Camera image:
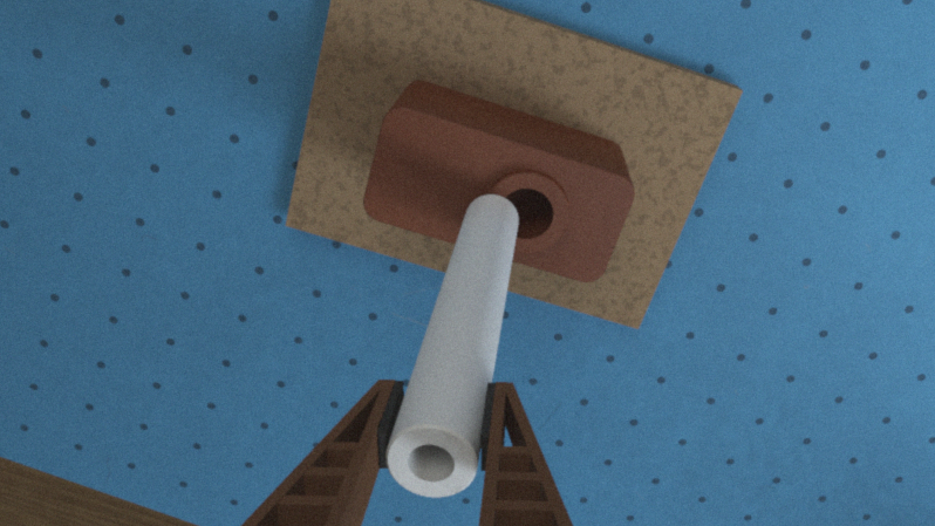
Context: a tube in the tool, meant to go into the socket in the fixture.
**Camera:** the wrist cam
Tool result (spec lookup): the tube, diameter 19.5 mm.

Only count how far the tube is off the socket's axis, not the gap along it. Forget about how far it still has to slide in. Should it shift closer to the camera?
Yes
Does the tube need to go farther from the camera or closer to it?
Closer to the camera, by 2.8 mm.
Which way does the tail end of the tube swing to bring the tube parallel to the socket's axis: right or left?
Right
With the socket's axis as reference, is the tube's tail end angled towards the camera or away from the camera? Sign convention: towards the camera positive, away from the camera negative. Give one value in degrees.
-1
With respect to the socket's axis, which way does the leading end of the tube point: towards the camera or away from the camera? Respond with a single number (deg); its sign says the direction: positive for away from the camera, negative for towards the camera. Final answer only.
-1
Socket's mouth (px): [526, 214]
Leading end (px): [492, 219]
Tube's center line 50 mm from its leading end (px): [476, 281]
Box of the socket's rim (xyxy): [499, 188, 553, 238]
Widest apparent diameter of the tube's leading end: 53 px
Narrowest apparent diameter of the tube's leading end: 49 px
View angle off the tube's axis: 23°
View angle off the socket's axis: 21°
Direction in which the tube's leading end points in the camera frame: [0.06, -0.43, 0.90]
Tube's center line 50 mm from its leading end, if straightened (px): [482, 279]
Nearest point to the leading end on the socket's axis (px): [526, 216]
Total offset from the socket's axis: 12.6 mm
